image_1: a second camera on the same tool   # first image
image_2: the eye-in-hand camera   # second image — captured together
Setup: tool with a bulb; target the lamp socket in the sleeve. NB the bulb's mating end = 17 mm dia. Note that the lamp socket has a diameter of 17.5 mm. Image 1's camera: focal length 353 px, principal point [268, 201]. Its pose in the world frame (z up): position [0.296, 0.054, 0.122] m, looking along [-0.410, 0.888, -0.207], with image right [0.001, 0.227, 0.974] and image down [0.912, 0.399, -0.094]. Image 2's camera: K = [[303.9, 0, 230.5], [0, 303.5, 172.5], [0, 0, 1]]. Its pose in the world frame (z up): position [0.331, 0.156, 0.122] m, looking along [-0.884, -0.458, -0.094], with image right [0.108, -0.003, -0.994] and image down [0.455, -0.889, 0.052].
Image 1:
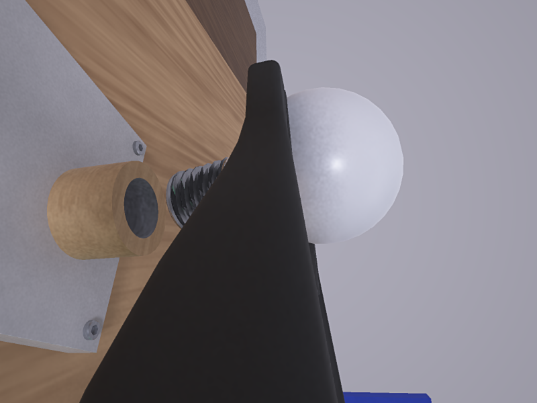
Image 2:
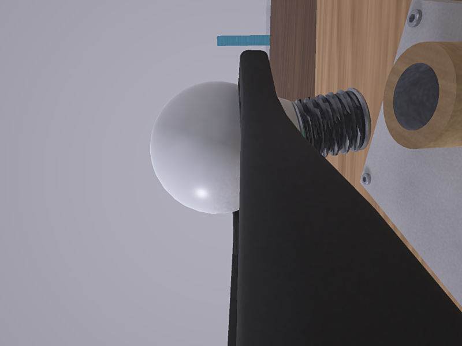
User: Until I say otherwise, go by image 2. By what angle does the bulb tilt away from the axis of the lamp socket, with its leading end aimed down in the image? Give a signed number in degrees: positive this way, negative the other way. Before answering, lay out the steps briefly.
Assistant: Leading end at [357, 119]
50 mm back along its center line: [172, 157]
If it were straight, that would be at [163, 126]
The difference has a component of 33.4 px down in the image
At about 3.88 px/mm, that's 33.4 / 3.88 = 8.6 mm
Its tail end leans asin(8.6 / 50) = 10° that way, so its leading end points up in the image
Answer: -10
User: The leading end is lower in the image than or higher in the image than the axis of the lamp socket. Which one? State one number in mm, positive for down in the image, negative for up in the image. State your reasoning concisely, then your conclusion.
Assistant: Leading end at [357, 119], lamp socket at [413, 97]
Gap along the axis ≈ 15.7 mm
Pushed straight in, it lands at [413, 117]
Its miss has a component of 19.6 px down in the image
Scale that way ≈ 3.85 px/mm
Offset = 19.6 / 3.85 = 5.1 mm
Answer: 5.1
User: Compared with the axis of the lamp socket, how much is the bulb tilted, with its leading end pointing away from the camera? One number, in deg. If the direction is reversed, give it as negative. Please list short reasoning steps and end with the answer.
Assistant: If it were straight, the bulb would be seen about 62° from end-on
It's seen about 69° from end-on
Its tail end leans 69 - 62 = 7° away from the camera, so its leading end points toward the camera
Answer: -7
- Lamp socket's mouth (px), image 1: [142, 207]
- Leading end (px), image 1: [185, 203]
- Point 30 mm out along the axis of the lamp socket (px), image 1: [242, 198]
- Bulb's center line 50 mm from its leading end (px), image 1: [377, 152]
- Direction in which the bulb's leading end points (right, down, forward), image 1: [-0.91, 0.22, 0.35]
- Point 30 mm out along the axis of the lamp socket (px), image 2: [304, 100]
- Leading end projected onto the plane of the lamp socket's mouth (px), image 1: [132, 208]
